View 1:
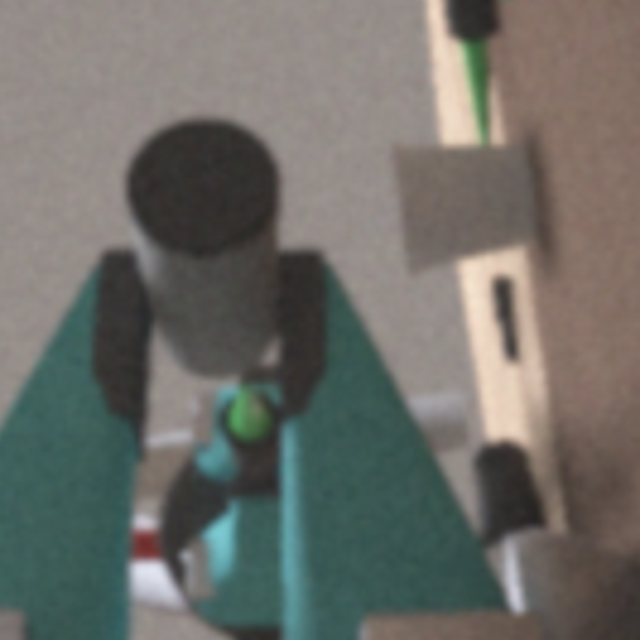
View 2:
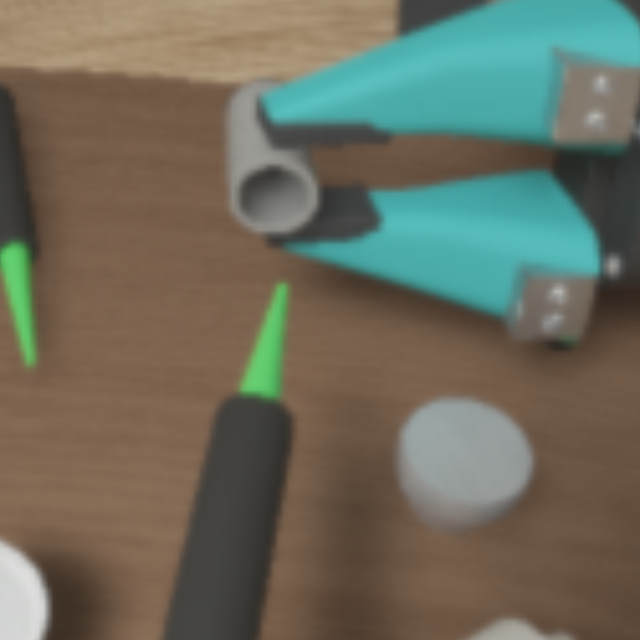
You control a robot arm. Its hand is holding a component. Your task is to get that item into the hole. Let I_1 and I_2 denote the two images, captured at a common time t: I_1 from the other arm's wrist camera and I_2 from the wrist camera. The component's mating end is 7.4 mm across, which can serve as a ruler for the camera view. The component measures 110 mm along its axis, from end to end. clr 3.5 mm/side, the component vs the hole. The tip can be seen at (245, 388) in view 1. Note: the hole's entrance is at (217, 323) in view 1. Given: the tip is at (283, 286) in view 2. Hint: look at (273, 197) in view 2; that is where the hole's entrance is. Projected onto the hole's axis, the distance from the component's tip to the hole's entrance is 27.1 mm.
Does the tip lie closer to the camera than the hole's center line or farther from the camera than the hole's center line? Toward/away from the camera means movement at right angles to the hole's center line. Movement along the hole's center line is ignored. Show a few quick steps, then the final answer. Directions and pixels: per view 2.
View 2: tip at (283, 286), hole at (273, 197)
View 1: tip at (245, 388), hole at (217, 323)
Let g be the gap along the axis, d the offset away from view 2's camera, and s the offset to the right in view 2
s ≈ 0.4 mm
In view 2 it looks 16.5 mm out along the axis: 0.49 g + 0.87 d = 16.5
In view 1 it looks 3.5 mm across the axis (right is positive): 0.98 d - 0.21 s = 3.5
Solving: g = 27.2 mm, d = 3.7 mm
So: farther
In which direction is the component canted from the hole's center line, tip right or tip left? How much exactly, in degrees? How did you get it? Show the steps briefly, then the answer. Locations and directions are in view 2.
Tip at (283, 286)
50 mm back along its center line: (244, 471)
If it were straight, that would be at (298, 471)
The difference has a component of 53.9 px left
At about 6.64 px/mm, that's 53.9 / 6.64 = 8.1 mm
Its rear end leans asin(8.1 / 50) = 9° that way, so its tip points right
So: right, 9°
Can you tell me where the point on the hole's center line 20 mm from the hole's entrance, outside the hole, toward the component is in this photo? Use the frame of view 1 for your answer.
(222, 370)
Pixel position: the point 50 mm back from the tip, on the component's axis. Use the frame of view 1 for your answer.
(251, 427)
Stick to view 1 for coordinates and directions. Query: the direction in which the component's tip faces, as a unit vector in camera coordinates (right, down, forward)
[-0.01, -0.22, -0.98]
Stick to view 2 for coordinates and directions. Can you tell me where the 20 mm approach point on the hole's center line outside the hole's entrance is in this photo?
(278, 249)
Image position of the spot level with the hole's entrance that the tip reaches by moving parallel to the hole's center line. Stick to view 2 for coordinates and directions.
(276, 212)
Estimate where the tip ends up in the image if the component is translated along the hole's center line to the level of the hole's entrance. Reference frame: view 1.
(241, 327)
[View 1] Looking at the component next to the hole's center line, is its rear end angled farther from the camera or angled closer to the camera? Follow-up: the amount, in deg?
farther, 9°
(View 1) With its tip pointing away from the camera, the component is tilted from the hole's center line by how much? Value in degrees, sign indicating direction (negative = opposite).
-9
